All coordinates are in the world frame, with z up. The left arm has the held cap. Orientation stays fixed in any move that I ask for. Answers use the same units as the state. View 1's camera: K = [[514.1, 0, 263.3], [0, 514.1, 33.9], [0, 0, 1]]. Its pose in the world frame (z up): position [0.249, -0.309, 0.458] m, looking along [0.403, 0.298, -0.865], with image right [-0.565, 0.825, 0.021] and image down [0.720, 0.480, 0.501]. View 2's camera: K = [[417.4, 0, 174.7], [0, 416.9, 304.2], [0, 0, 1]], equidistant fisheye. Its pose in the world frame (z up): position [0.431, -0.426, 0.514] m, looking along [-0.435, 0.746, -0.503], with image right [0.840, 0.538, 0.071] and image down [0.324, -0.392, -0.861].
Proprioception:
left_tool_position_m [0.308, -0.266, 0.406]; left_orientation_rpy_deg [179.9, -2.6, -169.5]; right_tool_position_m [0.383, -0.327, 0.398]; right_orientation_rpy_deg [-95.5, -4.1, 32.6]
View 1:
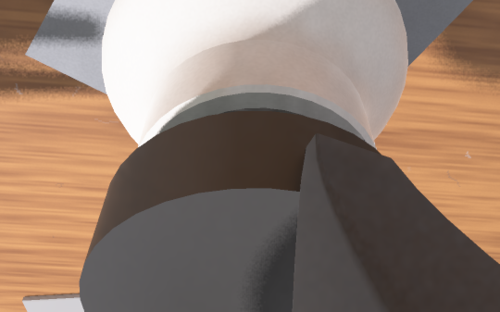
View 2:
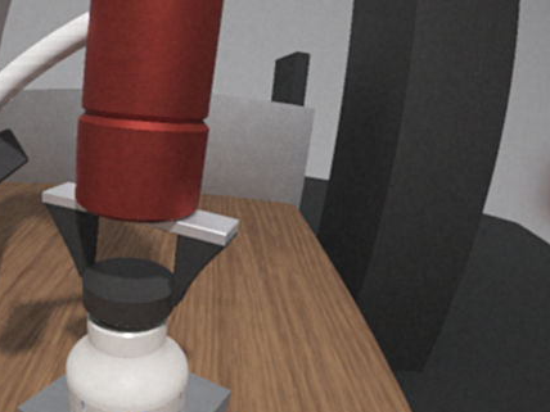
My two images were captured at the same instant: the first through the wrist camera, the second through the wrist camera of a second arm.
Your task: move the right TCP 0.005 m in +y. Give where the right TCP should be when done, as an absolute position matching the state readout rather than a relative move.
[0.383, -0.322, 0.398]
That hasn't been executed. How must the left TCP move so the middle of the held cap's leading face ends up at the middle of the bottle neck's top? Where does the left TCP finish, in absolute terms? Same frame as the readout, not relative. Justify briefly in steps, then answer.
Now at [0.308, -0.266, 0.406]
Move by [0.000, 0.000, -0.008]
x: 0.308 + 0.000 = 0.308
y: -0.266 + 0.000 = -0.266
z: 0.406 - 0.008 = 0.398
So: [0.308, -0.266, 0.398]
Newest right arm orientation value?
[-95.5, -4.1, 32.6]
